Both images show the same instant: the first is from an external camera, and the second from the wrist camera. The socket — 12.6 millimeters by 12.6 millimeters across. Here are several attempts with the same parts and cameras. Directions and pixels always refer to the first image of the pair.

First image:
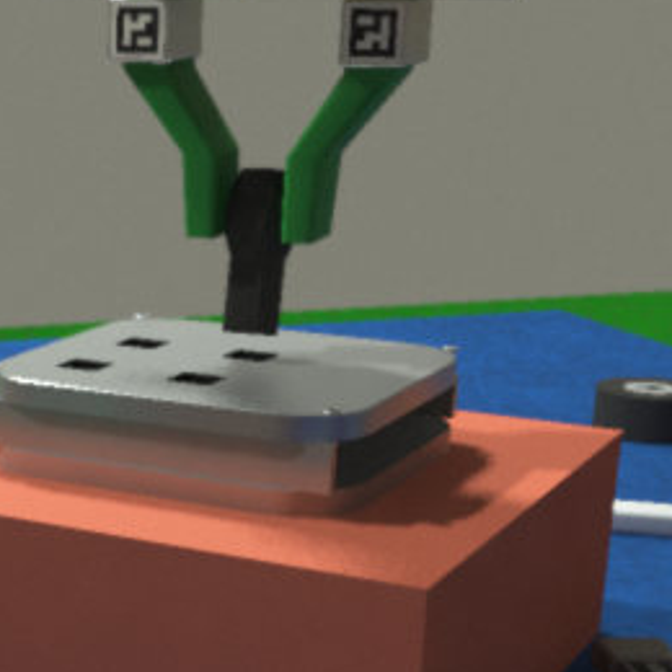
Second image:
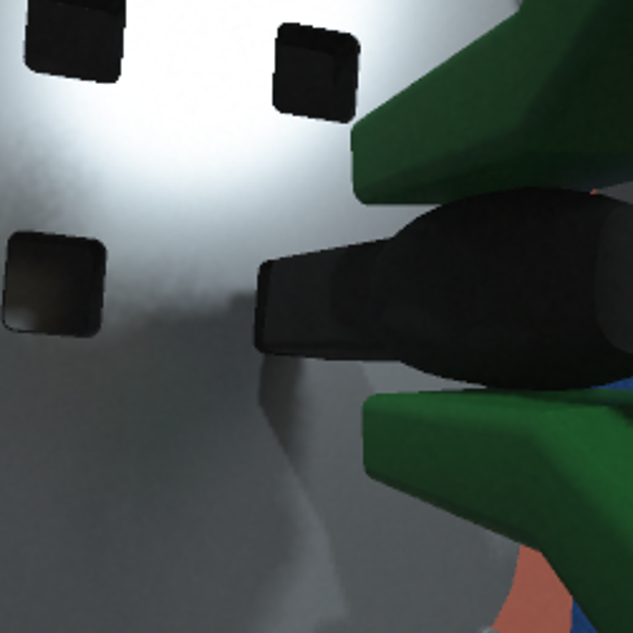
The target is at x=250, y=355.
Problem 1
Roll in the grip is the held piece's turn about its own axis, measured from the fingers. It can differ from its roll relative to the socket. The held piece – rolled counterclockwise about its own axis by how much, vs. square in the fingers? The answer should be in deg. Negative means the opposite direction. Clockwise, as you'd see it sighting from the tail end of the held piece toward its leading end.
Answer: -10.6
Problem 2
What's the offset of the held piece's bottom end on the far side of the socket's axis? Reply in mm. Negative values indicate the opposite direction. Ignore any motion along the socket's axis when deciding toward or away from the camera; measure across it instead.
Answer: -3
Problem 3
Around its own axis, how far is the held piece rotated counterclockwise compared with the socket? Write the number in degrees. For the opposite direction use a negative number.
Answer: -3.7
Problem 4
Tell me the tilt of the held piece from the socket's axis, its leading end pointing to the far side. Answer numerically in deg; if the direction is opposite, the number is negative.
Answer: -10.6
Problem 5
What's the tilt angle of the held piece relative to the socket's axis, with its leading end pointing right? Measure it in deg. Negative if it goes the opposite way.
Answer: -3.2
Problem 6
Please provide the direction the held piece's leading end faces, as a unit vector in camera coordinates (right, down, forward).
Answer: [-0.08, 0.98, 0.16]

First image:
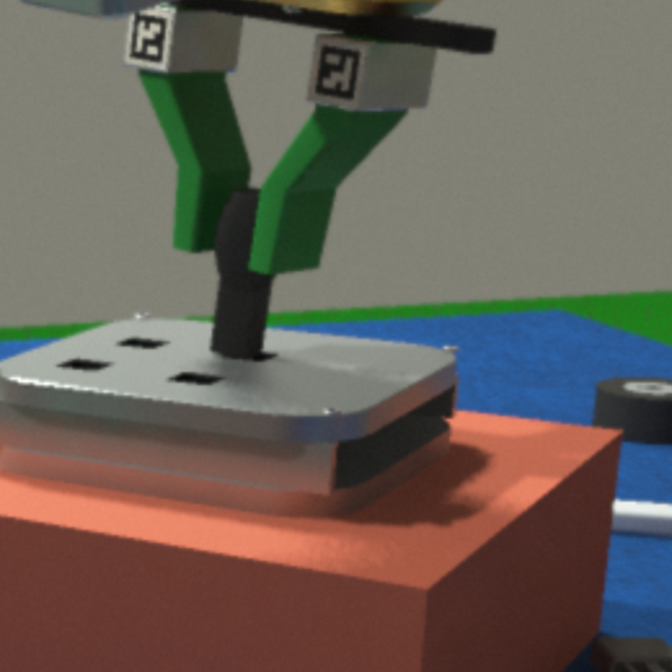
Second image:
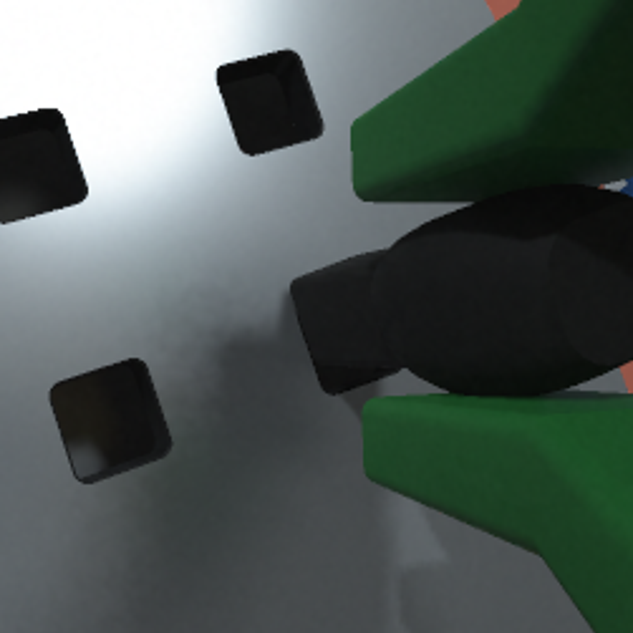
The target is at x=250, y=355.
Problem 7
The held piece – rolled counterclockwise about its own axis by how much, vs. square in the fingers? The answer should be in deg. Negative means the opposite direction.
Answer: 18.2
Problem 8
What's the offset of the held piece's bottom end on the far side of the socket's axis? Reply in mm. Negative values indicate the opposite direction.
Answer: 1
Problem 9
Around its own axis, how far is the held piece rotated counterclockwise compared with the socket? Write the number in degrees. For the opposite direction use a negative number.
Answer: 3.0
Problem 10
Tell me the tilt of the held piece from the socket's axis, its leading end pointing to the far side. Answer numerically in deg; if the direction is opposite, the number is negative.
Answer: 2.5
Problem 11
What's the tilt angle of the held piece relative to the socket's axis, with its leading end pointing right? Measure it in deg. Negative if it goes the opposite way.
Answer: -5.4
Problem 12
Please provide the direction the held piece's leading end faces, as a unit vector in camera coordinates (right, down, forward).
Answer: [-0.08, 0.92, 0.38]

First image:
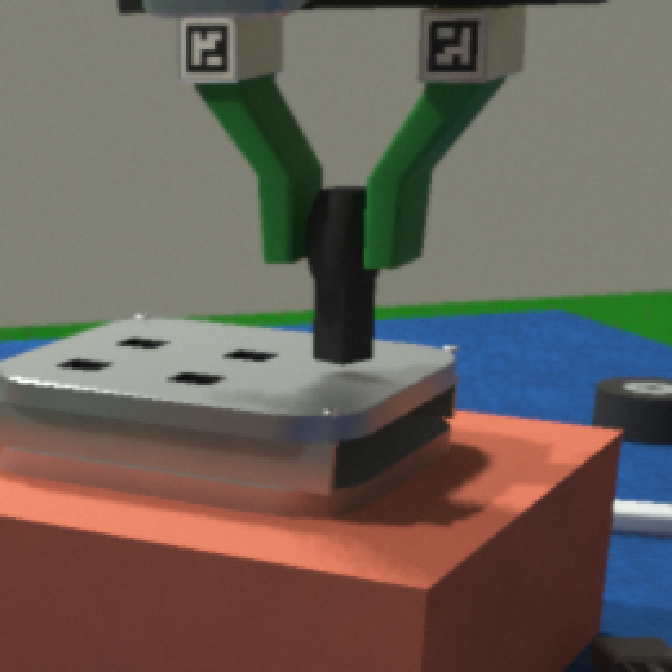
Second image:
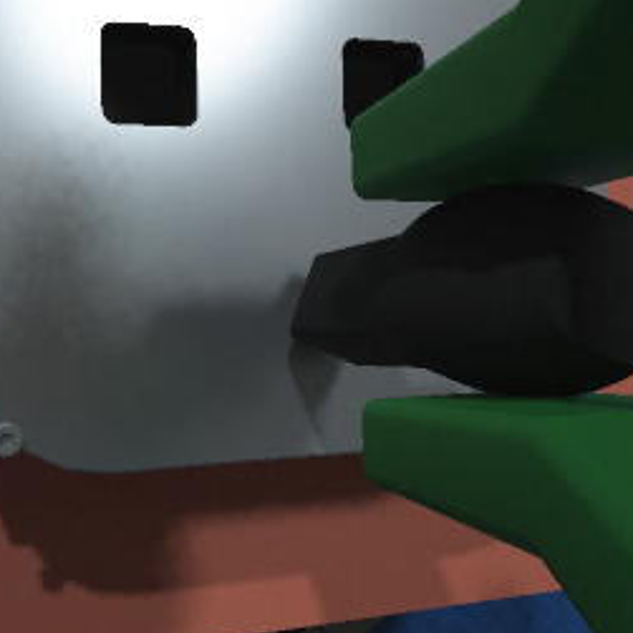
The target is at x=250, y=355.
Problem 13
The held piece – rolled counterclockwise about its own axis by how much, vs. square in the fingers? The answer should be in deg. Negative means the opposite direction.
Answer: -23.1
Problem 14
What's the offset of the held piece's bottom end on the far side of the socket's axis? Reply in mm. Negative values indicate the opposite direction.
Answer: -22
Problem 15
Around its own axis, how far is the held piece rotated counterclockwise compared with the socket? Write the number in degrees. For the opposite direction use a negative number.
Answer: -23.1
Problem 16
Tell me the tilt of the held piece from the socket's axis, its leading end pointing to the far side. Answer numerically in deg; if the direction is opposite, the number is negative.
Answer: 0.8
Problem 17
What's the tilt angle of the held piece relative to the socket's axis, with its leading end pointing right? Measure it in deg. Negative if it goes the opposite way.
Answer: 2.2
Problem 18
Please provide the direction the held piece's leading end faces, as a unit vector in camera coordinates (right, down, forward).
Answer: [0.05, 0.94, 0.33]

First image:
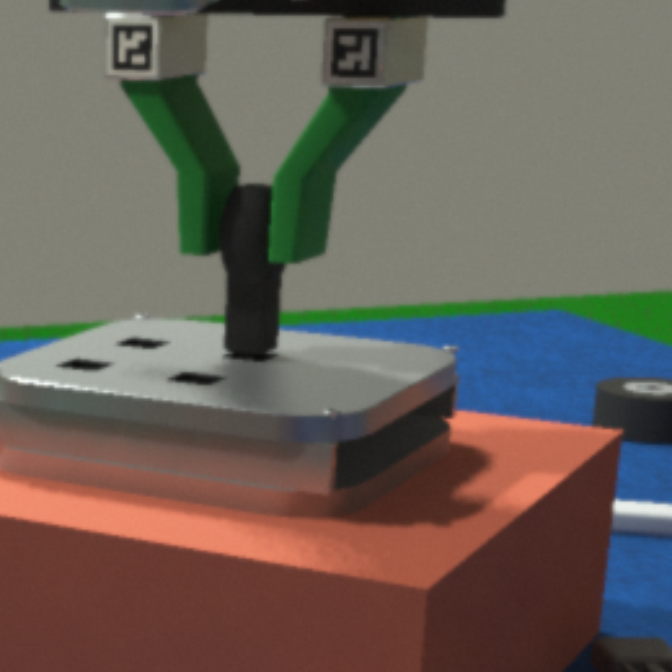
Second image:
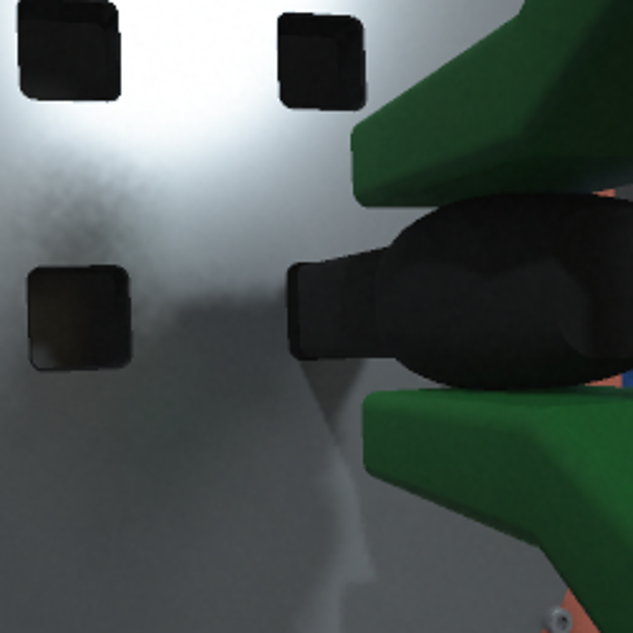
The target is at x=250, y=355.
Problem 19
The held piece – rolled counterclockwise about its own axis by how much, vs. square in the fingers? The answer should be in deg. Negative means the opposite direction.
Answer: 0.0
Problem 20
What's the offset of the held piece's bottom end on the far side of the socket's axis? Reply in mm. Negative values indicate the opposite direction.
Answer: 0
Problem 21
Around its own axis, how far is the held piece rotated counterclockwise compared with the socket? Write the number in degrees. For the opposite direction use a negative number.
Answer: 0.0
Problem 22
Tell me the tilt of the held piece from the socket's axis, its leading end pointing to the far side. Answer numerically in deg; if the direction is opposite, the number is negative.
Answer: 0.0
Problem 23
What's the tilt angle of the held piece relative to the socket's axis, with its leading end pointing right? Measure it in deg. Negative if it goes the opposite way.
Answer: 0.0
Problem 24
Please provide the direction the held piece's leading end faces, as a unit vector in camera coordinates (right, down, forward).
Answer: [0.01, 0.94, 0.33]
